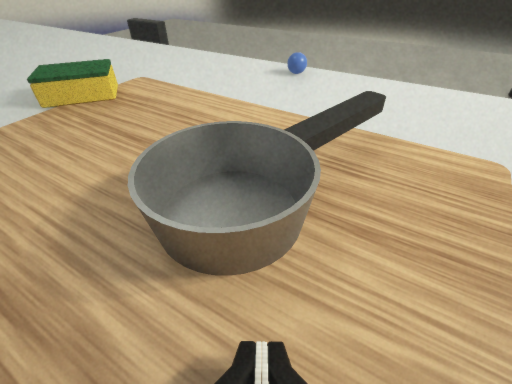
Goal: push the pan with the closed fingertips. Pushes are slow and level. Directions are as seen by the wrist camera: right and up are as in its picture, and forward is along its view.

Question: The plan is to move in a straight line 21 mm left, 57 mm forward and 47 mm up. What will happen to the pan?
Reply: It slides, and turns clockwise by about 10° (seen from above).
